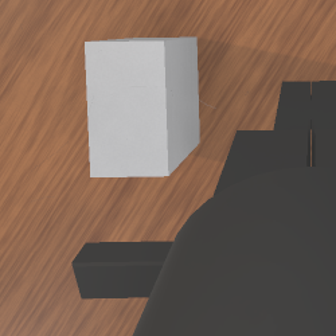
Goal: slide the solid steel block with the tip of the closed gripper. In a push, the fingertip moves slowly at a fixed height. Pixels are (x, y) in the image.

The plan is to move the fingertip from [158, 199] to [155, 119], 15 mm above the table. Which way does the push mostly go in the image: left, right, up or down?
up

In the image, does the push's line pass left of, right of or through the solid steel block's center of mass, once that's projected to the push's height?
Through it

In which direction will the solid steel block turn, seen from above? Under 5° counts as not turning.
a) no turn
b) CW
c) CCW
a
